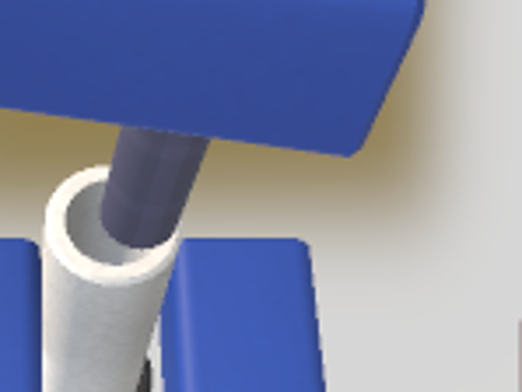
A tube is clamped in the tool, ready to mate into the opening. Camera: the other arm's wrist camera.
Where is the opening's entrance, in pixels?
(114, 221)

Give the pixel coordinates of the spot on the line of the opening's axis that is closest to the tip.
(116, 209)

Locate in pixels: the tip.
(138, 214)

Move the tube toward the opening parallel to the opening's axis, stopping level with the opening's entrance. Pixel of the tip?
(136, 226)

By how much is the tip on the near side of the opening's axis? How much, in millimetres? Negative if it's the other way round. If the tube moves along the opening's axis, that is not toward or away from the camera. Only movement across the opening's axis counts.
0.0

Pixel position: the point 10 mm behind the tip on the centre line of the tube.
(162, 141)

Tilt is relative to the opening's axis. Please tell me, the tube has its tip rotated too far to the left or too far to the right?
Too far to the left.

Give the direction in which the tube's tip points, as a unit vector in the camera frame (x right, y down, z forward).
[-0.06, 0.46, 0.89]

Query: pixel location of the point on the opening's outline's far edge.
(122, 180)

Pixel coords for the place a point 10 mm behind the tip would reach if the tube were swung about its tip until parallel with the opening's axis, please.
(155, 140)

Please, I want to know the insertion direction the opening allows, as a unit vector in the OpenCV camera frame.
[-0.01, 0.47, 0.89]
